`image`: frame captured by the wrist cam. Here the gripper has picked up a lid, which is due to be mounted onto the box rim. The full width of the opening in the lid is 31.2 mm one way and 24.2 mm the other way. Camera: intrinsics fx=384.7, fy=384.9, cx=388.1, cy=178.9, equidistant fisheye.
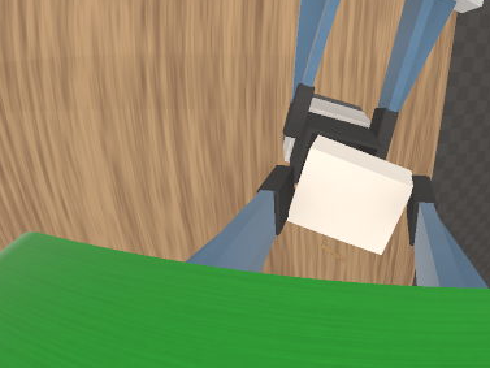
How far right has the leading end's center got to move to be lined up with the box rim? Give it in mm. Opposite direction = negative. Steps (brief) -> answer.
Leading end at (351,186), box rim at (337,165)
Gap along the axis ≈ 18.6 mm
Pushed straight on, it lands at (342,165)
Its miss has a component of 4.7 px right
Scale that way ≈ 2.58 px/mm
Offset = 4.7 / 2.58 = 1.8 mm
Answer: -1.8

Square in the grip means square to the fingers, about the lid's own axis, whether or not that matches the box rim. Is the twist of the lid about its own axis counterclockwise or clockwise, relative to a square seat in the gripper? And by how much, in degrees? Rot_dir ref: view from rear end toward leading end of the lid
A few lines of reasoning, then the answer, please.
Across its leading end, its midline runs from (306,169) to (396,203)
Square in the fingers, that would run from (304,182) to (399,189)
So it's rolled about 18° clockwise
Answer: Clockwise, 18°

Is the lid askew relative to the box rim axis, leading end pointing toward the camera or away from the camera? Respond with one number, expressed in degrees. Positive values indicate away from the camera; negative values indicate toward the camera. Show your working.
Leading end at (351,186)
10 mm back along its center line: (348,198)
If it were straight, that would be at (357,200)
The difference has a component of 4.1 px toward the camera
At about 2.67 px/mm, that's 4.1 / 2.67 = 1.5 mm
Its rear end leans asin(1.5 / 10) = 9° that way, so its leading end points away from the camera
Answer: 9

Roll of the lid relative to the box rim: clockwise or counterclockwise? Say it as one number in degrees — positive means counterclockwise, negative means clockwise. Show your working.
Across its leading end, its midline runs from (306,169) to (396,203)
Matched to the box rim, that would run from (305,170) to (396,201)
So it's rolled about 2° clockwise
Answer: -2

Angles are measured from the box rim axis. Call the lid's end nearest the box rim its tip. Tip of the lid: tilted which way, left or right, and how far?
13° to the right

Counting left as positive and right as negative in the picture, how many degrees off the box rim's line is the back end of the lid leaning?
13°
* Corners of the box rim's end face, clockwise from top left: (308,127), (383,147), (363,198), (291,183)
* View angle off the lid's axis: 23°
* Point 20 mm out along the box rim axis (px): (346,188)
